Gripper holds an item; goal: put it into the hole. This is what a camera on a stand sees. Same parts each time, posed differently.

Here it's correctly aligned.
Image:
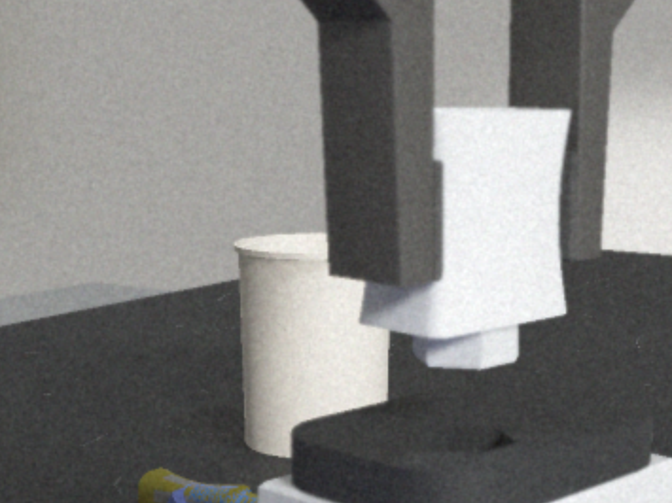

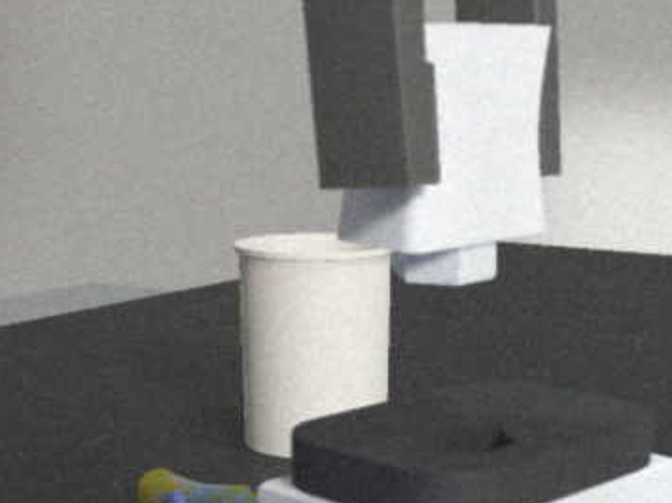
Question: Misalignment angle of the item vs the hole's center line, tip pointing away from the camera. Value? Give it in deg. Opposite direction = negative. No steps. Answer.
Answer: +3

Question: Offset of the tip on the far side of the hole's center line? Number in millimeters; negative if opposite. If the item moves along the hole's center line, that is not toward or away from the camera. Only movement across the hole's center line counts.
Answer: +3.1

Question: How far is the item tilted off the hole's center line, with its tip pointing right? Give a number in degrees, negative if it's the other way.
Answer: 0

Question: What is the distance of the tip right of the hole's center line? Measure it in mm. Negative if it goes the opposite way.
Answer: -3.6
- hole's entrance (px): (463,439)
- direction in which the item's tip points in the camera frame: [-0.02, 0.98, 0.20]

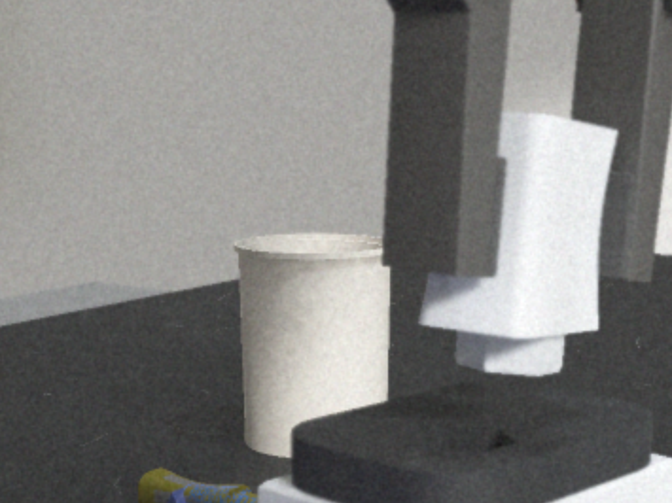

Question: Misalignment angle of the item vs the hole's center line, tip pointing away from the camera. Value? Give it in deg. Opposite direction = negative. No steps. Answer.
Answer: -5

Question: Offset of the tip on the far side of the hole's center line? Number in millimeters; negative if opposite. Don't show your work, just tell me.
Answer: -0.9

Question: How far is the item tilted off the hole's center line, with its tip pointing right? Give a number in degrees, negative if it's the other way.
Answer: -5

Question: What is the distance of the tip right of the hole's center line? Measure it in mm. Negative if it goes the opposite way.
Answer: +7.1
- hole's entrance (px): (463,439)
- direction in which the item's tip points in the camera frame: [-0.09, 0.99, 0.06]

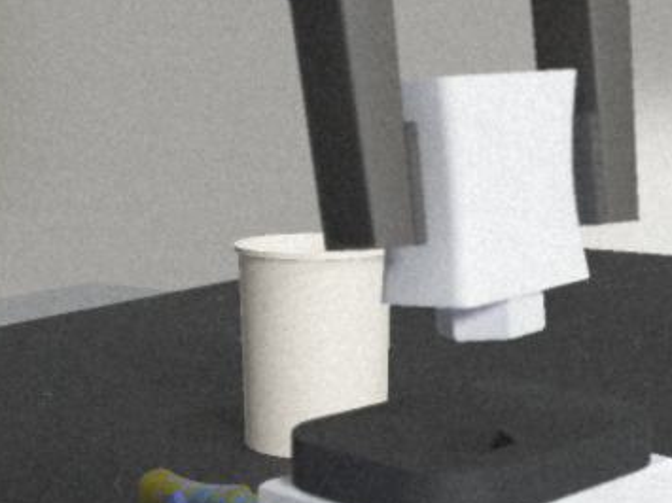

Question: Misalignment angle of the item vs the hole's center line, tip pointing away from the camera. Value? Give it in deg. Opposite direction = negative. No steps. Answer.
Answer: -1

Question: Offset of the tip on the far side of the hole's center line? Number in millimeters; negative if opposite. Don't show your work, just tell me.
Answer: -4.6

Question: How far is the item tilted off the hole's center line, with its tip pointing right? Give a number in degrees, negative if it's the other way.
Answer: +5

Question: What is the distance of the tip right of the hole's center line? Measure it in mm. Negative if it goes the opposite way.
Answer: +4.2
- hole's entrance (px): (463,439)
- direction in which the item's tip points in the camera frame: [0.07, 0.99, 0.14]

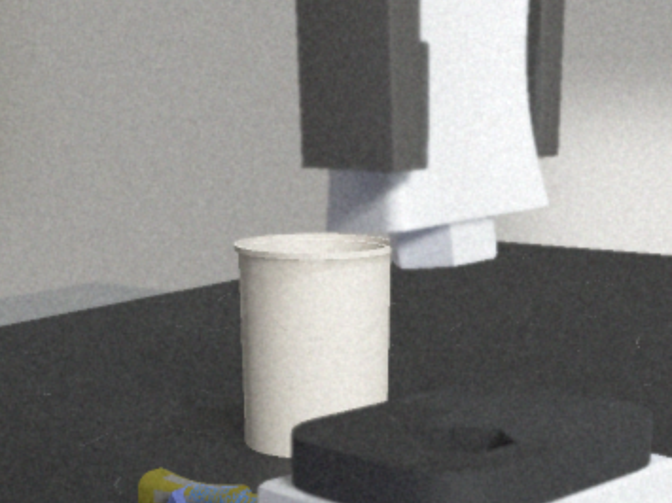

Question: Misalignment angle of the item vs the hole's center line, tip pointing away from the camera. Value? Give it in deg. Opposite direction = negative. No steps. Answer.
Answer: -1

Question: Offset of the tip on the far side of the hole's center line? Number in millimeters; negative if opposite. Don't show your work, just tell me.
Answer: -6.5

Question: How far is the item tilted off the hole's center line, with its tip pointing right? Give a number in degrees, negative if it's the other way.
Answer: +6

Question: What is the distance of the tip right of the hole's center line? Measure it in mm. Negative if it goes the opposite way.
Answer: -3.4
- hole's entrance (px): (463,439)
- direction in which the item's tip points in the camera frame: [0.10, 0.99, 0.14]
